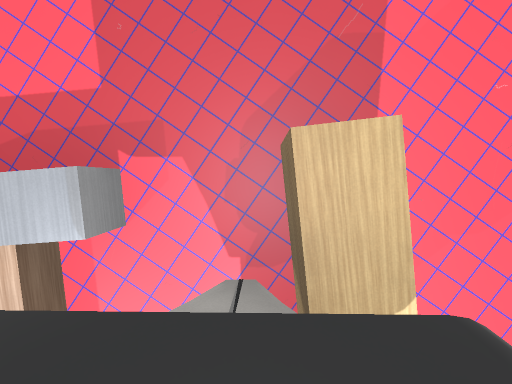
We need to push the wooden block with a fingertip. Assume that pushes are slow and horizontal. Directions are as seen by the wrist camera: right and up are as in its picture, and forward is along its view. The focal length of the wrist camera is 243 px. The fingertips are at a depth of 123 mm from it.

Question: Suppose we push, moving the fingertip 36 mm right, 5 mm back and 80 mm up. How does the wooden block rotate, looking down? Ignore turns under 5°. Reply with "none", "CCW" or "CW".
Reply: CW

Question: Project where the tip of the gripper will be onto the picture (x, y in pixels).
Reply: [315, 122]

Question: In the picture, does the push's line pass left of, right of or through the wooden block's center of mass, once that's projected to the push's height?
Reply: Left of it

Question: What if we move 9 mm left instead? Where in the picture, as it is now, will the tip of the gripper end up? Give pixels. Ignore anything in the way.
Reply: [223, 284]
